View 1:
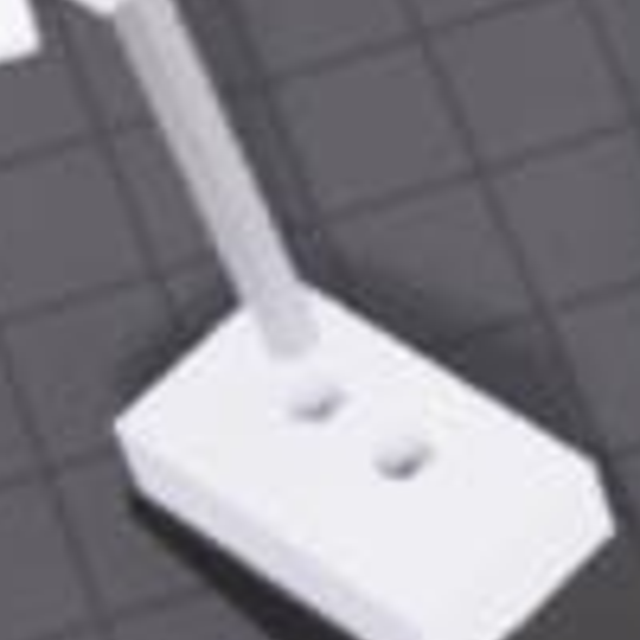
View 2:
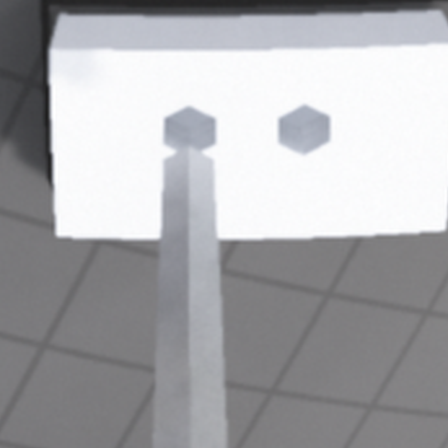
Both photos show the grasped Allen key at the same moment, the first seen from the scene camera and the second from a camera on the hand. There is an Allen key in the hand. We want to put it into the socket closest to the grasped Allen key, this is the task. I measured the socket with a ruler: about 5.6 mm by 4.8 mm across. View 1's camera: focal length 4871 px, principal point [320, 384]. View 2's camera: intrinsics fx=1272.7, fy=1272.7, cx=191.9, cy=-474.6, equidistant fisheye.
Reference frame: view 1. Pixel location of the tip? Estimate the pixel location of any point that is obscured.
[293, 341]
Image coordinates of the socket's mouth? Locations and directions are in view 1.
[315, 399]
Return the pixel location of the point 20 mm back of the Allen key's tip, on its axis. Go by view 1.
[221, 183]
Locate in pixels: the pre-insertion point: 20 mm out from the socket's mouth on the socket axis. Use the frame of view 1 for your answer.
[254, 235]
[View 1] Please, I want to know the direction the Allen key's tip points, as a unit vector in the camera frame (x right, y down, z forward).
[0.27, 0.59, 0.76]
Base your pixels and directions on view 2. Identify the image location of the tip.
[188, 169]
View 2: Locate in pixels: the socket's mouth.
[189, 131]
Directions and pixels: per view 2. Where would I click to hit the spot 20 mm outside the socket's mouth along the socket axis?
[188, 249]
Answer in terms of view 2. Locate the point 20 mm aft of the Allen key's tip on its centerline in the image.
[189, 314]
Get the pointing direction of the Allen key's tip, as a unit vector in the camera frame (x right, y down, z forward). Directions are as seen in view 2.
[0.00, -0.06, 1.00]
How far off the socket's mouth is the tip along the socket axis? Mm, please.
7.2 mm
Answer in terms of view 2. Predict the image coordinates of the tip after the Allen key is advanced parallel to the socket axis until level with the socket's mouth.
[188, 131]
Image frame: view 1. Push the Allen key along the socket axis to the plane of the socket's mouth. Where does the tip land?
[315, 398]
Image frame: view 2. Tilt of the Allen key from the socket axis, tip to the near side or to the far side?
near side
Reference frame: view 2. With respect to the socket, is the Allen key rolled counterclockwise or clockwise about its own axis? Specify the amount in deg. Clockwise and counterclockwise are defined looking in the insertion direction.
0.0°
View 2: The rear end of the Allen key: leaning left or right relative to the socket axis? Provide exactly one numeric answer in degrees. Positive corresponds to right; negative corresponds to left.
0.3
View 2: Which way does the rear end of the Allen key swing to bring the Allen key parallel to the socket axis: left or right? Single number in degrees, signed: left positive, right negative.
0.3
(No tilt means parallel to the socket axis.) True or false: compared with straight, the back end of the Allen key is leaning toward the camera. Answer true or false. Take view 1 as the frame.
true
